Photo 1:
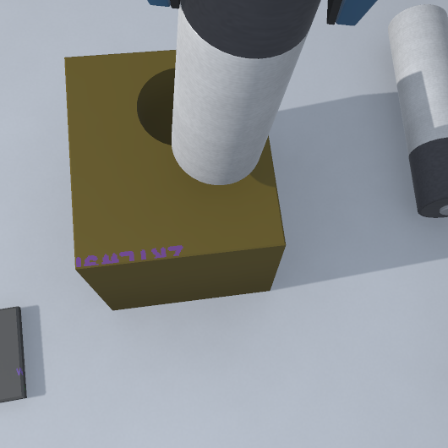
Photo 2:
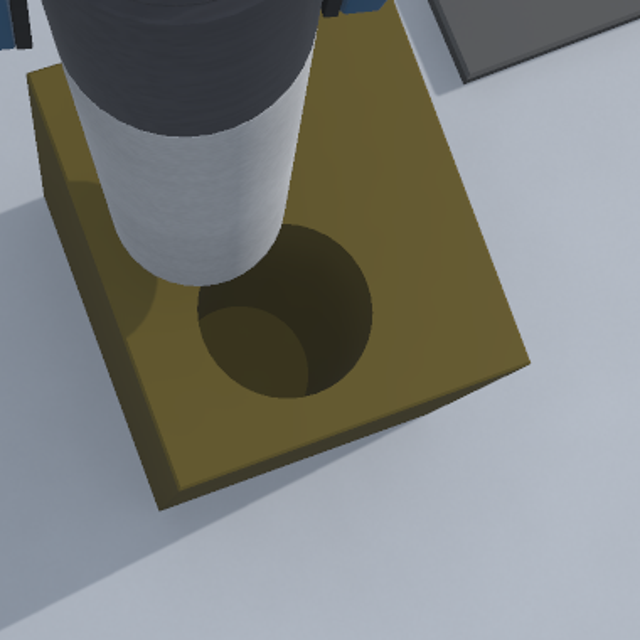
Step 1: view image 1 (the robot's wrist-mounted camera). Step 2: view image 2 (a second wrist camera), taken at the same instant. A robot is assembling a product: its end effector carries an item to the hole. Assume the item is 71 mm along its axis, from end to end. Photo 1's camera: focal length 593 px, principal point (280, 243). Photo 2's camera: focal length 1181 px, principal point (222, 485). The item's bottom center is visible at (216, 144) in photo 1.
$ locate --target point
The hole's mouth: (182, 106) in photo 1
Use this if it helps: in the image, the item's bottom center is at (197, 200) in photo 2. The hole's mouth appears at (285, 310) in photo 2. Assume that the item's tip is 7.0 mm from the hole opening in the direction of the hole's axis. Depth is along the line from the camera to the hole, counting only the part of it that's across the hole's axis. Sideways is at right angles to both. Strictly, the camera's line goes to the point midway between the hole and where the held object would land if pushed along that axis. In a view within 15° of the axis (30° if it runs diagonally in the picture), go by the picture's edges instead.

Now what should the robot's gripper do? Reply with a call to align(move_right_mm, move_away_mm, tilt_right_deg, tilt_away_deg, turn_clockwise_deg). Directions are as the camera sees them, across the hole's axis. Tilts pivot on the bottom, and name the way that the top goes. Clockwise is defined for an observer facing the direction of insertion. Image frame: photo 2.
align(15.4, -5.8, 5, 3, 0)
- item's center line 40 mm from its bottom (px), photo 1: (239, 40)
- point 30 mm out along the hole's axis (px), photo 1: (172, 29)
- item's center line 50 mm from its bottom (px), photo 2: (184, 7)
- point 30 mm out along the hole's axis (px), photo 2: (331, 245)
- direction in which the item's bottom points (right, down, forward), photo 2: [0.00, 0.06, 1.00]
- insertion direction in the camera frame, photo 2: [-0.10, 0.07, 0.99]
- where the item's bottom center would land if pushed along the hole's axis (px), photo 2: (193, 218)
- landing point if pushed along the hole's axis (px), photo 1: (217, 157)
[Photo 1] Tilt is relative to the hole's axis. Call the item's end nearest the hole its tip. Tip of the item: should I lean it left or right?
Right.
